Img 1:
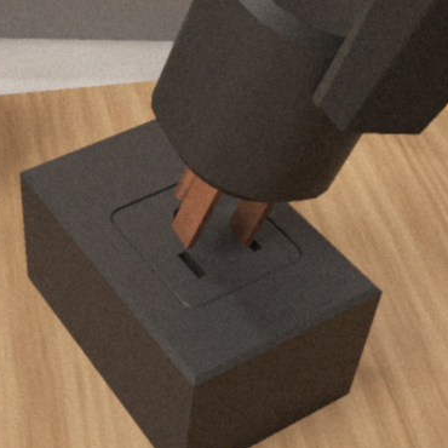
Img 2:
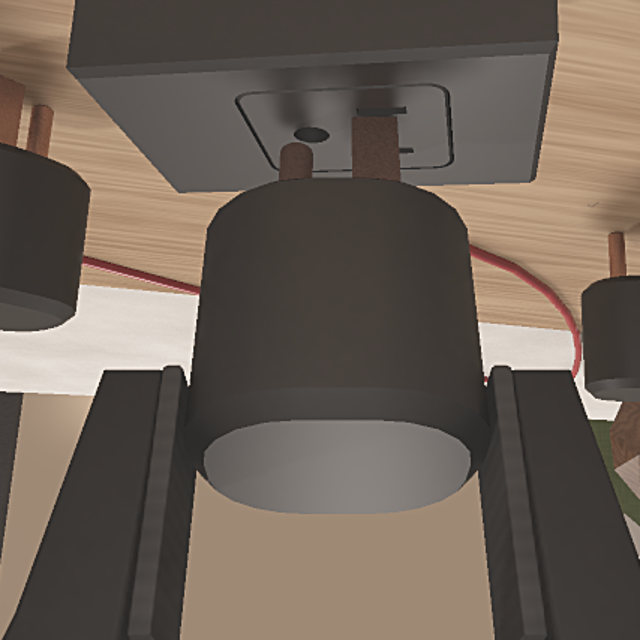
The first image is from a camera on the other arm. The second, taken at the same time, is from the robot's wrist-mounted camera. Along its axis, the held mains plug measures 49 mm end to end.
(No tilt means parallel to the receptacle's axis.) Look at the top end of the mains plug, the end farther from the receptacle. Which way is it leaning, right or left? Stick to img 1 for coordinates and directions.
Right

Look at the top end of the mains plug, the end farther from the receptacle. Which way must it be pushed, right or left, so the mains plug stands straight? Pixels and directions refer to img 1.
Left

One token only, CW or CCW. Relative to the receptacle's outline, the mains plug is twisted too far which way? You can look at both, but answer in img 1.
CW

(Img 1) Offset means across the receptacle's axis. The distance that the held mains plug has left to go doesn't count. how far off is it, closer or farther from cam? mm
farther, 1.4 mm

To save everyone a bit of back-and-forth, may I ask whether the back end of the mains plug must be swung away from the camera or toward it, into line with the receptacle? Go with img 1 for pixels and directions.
Toward

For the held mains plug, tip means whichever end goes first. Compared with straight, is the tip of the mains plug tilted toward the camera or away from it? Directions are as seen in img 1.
The tip is tilted 8° toward the camera.

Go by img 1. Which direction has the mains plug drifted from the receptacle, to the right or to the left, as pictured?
It has drifted to the left.

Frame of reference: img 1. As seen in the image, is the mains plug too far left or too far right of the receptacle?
Too far left

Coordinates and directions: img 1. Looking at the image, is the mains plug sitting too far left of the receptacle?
Yes
